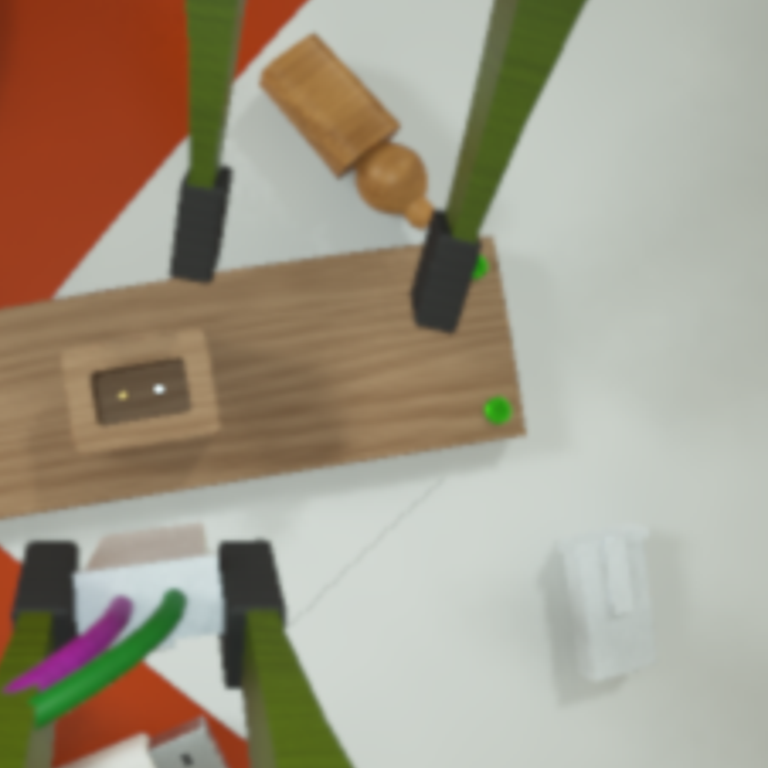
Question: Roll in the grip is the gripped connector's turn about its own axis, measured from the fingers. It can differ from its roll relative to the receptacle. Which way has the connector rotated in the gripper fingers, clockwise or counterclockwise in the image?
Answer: Counterclockwise
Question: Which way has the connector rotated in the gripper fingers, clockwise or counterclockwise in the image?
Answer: Counterclockwise
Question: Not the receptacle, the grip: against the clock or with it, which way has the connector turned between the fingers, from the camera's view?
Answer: against
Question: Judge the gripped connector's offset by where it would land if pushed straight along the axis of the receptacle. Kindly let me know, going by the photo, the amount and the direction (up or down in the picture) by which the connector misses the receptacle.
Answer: Down, 24.2 mm
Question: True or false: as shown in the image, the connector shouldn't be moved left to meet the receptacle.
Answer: False
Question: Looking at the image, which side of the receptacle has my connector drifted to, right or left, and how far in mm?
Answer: Right, 3.2 mm
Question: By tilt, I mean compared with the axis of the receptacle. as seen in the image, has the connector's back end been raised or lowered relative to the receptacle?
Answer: it's been lowered.
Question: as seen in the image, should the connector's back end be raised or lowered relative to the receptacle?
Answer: it should be raised.
